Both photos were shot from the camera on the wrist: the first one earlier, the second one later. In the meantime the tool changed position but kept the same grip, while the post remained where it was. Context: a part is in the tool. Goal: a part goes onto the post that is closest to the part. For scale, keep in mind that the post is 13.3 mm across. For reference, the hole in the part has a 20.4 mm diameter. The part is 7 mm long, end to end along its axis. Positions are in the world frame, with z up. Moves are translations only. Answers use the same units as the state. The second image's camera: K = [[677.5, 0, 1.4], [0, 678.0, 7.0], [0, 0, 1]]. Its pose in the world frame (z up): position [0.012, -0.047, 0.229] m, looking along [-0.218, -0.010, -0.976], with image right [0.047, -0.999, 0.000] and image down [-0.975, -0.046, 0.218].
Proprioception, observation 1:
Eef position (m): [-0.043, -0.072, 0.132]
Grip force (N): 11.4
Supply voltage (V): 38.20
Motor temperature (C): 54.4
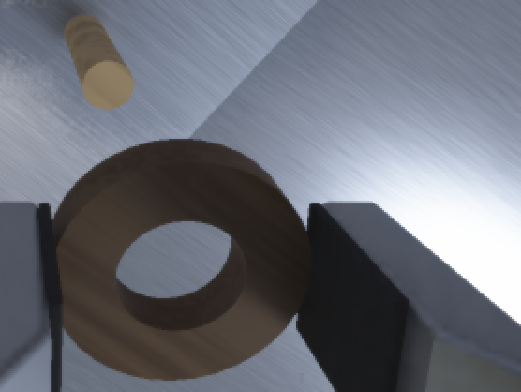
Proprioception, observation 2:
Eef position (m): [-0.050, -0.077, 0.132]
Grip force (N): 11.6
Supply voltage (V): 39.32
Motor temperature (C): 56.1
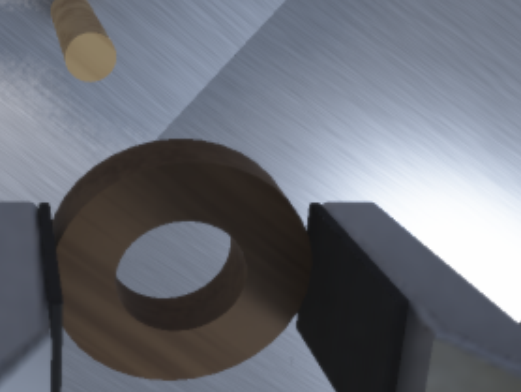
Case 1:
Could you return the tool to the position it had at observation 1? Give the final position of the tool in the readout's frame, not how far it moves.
[-0.043, -0.072, 0.132]

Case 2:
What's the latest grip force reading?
11.6 N
